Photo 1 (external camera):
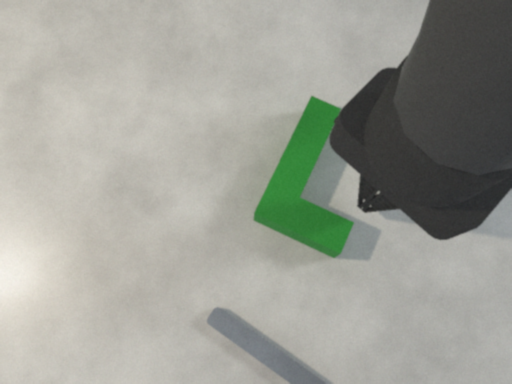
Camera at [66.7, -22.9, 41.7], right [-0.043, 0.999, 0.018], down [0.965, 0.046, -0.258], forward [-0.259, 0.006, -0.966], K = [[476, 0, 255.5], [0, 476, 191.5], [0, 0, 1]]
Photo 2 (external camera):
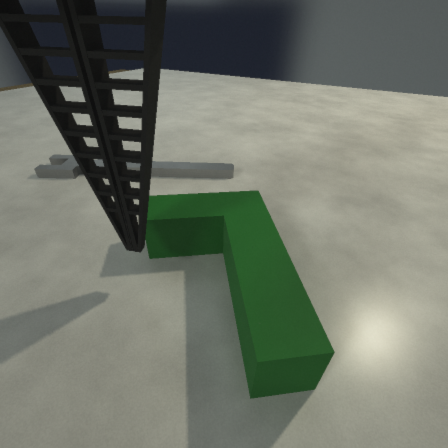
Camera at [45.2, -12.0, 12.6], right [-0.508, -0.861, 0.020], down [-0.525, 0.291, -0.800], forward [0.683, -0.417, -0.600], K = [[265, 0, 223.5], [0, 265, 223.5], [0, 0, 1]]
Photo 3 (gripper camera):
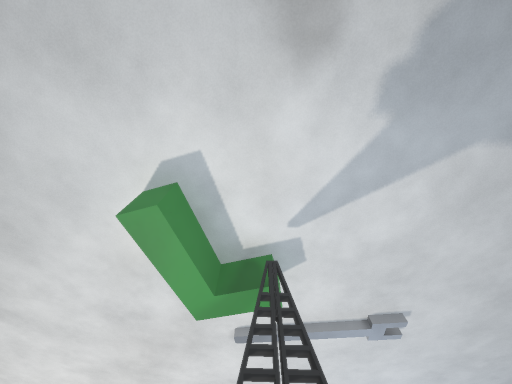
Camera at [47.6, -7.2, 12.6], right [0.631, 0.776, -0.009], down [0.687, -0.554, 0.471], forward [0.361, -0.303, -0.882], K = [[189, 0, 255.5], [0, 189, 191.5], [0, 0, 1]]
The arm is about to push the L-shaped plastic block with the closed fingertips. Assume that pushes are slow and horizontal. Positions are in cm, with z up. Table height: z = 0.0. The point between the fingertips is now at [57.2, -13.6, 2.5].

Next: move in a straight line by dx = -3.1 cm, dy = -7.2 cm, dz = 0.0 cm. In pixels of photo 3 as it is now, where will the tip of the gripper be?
[178, 280]

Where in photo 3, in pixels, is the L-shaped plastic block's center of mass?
[207, 266]

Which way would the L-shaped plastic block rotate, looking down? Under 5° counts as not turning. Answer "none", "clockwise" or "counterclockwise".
none

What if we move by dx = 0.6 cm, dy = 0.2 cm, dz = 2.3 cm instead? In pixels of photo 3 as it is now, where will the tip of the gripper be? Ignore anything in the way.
[281, 294]

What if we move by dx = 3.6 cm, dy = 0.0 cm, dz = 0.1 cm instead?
[298, 288]

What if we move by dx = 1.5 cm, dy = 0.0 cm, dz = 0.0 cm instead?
[282, 273]
